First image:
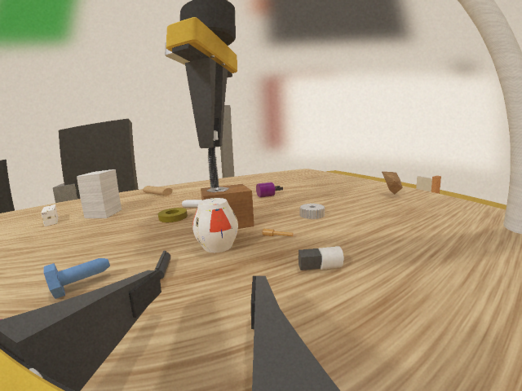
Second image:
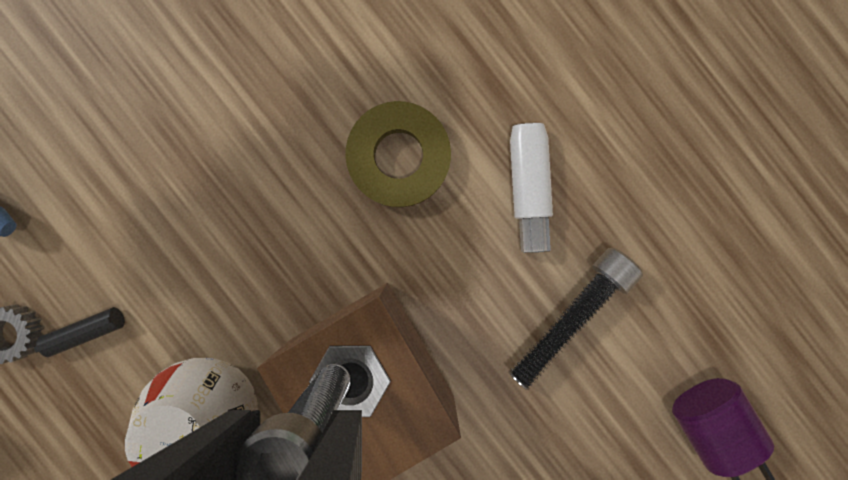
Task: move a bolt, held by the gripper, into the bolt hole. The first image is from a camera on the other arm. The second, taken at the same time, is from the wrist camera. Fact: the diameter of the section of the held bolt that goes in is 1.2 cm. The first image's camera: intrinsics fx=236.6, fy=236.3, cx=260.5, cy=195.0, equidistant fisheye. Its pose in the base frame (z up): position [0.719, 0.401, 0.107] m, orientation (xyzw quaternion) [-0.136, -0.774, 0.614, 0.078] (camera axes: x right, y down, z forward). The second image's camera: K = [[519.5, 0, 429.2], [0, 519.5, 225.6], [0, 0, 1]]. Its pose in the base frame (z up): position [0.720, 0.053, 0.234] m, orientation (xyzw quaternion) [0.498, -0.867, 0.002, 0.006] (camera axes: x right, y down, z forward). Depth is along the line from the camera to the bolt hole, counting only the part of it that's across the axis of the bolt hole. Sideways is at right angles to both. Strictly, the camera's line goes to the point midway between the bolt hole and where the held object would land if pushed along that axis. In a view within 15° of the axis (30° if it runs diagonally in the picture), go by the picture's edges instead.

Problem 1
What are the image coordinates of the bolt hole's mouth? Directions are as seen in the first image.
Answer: (217, 189)
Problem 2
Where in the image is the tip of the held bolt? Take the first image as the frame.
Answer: (214, 187)
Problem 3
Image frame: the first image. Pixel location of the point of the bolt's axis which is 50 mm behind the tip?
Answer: (211, 147)
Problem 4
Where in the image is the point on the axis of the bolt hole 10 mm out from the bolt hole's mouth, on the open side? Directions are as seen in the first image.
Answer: (217, 181)
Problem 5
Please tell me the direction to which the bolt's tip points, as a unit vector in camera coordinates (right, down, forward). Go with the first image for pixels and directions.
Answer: [0.06, 0.97, 0.24]
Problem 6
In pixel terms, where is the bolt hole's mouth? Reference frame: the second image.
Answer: (349, 382)
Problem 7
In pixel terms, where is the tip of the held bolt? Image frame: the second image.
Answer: (333, 380)
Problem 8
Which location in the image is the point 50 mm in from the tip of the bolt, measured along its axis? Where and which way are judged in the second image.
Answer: (298, 436)
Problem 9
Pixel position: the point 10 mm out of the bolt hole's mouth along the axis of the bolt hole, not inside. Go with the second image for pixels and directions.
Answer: (345, 390)
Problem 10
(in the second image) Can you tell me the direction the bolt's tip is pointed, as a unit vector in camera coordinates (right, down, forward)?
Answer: [0.00, 0.01, 1.00]
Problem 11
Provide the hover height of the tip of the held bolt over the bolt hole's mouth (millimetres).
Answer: 3.3 mm
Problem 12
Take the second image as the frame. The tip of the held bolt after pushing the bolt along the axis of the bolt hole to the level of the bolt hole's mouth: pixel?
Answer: (335, 377)
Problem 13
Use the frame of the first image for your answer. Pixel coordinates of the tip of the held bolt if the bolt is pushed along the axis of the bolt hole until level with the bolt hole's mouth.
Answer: (215, 189)
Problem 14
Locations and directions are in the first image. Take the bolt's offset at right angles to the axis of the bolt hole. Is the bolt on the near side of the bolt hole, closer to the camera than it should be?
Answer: Yes
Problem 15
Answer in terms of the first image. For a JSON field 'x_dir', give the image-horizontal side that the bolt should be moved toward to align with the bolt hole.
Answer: right
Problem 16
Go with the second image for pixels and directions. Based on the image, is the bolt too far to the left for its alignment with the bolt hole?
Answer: Yes
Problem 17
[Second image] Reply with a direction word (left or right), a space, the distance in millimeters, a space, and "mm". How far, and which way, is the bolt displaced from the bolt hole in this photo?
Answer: left 5.3 mm
